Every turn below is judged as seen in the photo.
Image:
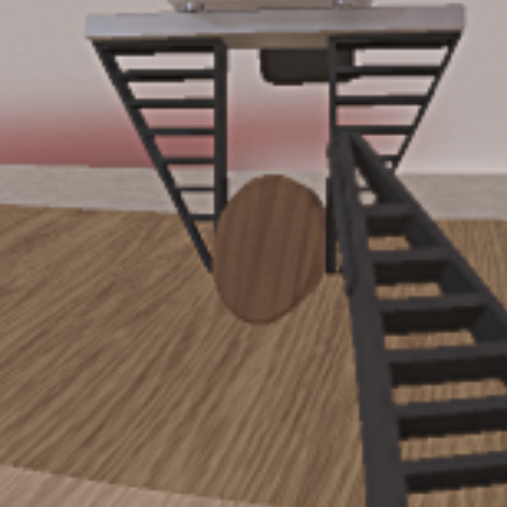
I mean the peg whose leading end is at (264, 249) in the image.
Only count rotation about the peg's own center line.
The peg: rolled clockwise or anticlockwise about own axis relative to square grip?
Clockwise
